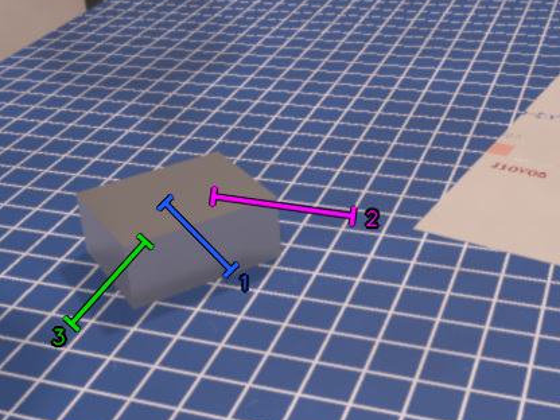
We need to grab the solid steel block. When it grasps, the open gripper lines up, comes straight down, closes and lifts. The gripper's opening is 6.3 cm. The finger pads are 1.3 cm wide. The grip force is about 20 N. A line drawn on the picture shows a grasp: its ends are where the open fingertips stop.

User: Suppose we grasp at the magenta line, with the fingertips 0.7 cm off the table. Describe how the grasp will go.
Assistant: A finger hits the solid steel block on the way in.
